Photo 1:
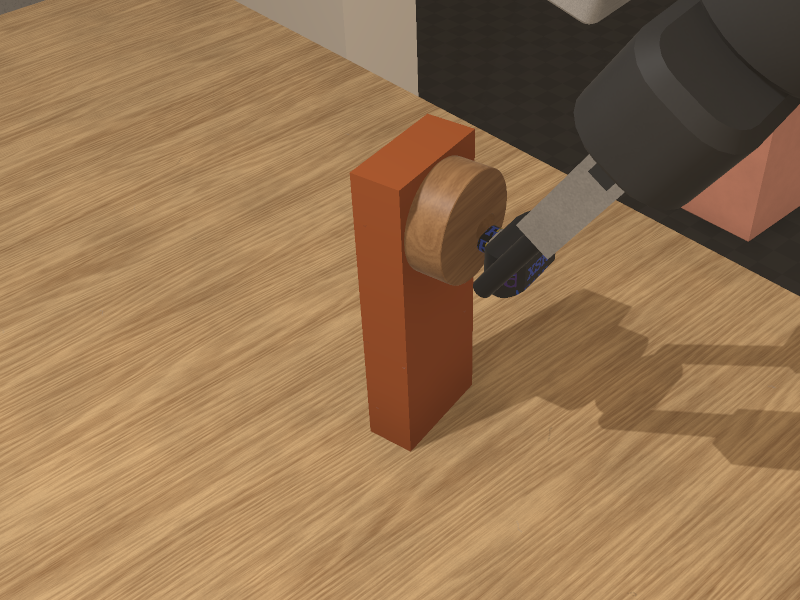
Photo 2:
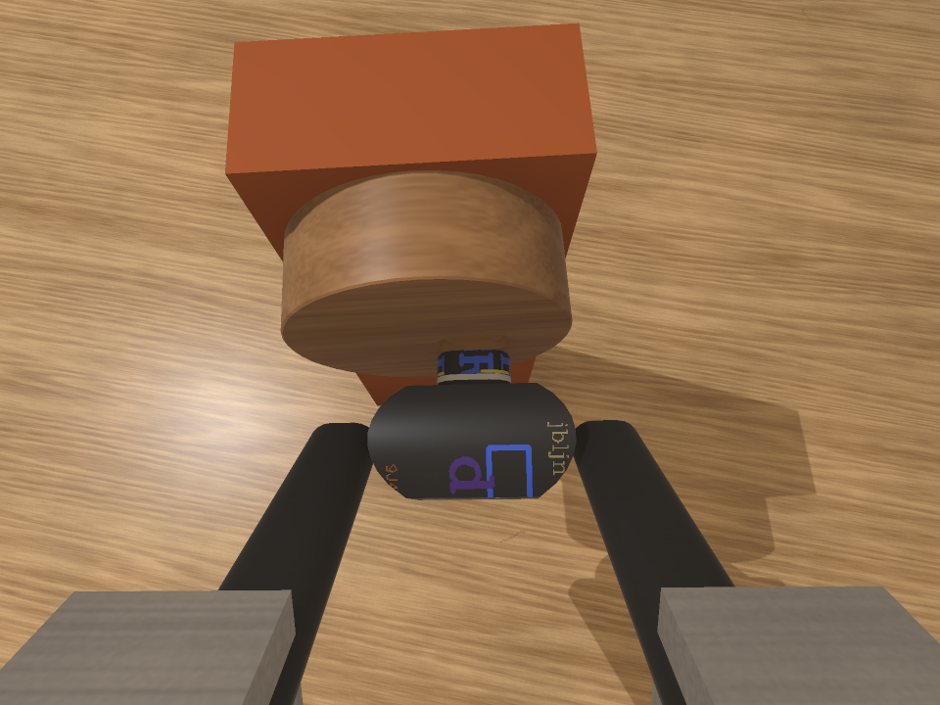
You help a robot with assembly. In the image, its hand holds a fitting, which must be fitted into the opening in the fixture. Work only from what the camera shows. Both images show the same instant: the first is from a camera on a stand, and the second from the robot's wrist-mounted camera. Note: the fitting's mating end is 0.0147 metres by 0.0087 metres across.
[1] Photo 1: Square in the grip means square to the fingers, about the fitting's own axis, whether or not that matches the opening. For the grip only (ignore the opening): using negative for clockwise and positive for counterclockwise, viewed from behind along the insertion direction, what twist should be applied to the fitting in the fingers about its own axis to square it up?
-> -3.8°
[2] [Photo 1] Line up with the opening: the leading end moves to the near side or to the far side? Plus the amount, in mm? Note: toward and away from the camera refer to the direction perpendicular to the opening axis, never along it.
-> near side, 3 mm
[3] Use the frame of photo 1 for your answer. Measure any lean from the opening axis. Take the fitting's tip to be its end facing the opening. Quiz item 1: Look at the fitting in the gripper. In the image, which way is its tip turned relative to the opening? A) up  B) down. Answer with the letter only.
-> A
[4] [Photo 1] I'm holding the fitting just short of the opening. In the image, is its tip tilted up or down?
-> Up
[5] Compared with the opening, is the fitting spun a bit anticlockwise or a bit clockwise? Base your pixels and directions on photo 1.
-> anticlockwise
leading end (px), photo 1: [486, 237]
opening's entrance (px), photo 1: [485, 226]
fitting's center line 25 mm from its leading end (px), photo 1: [534, 260]
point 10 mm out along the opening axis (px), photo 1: [505, 233]
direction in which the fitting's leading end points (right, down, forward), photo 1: [-0.78, -0.42, 0.46]
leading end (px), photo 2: [473, 355]
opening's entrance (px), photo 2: [474, 343]
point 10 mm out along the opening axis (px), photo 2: [477, 393]
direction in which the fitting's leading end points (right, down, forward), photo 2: [-0.01, -0.97, 0.25]
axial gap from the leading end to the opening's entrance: 1 mm
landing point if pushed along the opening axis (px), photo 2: [473, 352]
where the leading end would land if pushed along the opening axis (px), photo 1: [485, 236]
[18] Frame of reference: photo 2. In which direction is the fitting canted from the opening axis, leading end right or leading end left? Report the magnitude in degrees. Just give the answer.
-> right, 2.8°
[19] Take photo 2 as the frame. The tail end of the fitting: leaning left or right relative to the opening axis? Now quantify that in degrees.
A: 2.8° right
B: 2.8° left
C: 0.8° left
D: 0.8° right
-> B
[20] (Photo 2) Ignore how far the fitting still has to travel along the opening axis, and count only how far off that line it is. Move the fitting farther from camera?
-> No
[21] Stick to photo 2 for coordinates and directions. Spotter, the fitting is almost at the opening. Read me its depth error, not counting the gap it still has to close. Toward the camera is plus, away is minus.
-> -6 mm
